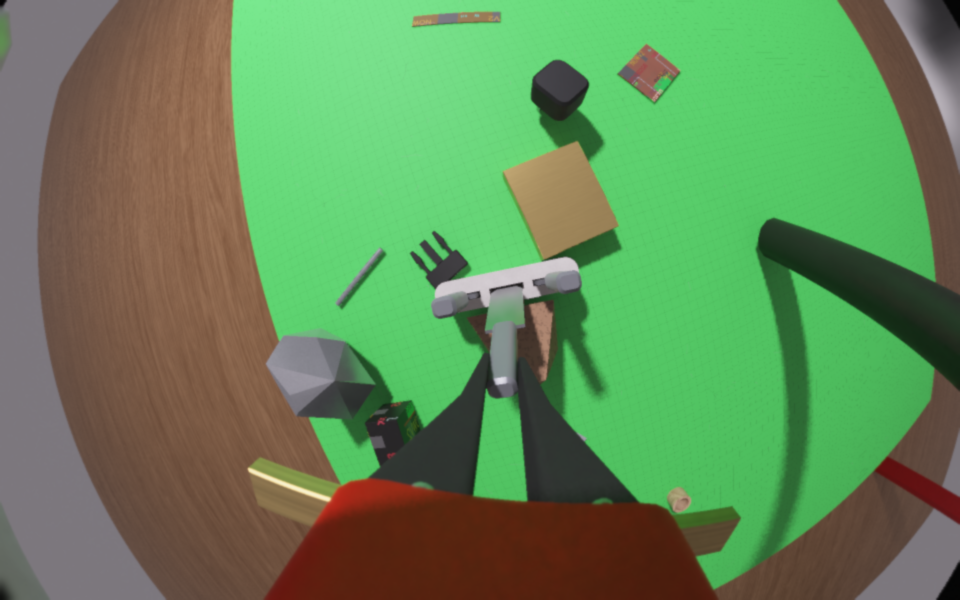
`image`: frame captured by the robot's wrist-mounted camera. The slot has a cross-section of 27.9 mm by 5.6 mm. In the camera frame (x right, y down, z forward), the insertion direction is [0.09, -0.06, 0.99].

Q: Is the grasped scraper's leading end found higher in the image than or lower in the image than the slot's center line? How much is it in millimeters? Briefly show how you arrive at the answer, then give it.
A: Tip at (506, 288), slot at (506, 288)
Gap along the axis ≈ 1.1 mm
Pushed straight in, it lands at (506, 288)
Its miss has a component of 0.1 px up in the image
Scale that way ≈ 1.26 px/mm
Offset = 0.1 / 1.26 = 0.1 mm
Answer: higher, 0.1 mm
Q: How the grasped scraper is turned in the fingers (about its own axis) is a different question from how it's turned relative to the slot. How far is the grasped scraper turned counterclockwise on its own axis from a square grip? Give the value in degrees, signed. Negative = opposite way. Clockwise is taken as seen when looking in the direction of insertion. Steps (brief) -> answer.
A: Across its tip, its midline runs from (497, 290) to (516, 286)
Square in the fingers, that would run from (496, 287) to (516, 289)
So it's rolled about 19° counterclockwise
Answer: 19
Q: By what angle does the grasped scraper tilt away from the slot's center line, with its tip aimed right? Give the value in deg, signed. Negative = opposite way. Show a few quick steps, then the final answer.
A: Tip at (506, 288)
50 mm back along its center line: (505, 315)
If it were straight, that would be at (506, 291)
The difference has a component of 0.8 px left
At about 1.54 px/mm, that's 0.8 / 1.54 = 0.5 mm
Its back end leans asin(0.5 / 50) = 1° that way, so its tip points right
Answer: 1
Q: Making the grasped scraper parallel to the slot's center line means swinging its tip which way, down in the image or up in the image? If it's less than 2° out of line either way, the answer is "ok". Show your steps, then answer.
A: Tip at (506, 288)
50 mm back along its center line: (505, 315)
If it were straight, that would be at (506, 291)
The difference has a component of 24.6 px down in the image
At about 1.54 px/mm, that's 24.6 / 1.54 = 16.0 mm
Its back end leans asin(16.0 / 50) = 19° that way, so its tip points up in the image
Answer: down
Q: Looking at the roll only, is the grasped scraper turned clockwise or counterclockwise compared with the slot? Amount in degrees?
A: 0°
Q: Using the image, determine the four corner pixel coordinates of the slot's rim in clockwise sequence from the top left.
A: (488, 288), (523, 281), (524, 288), (490, 295)
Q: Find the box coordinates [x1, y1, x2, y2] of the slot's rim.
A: [488, 281, 524, 295]
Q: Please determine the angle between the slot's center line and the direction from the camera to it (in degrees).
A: 2°
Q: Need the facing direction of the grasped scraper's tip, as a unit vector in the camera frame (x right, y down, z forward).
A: [0.10, -0.37, 0.92]
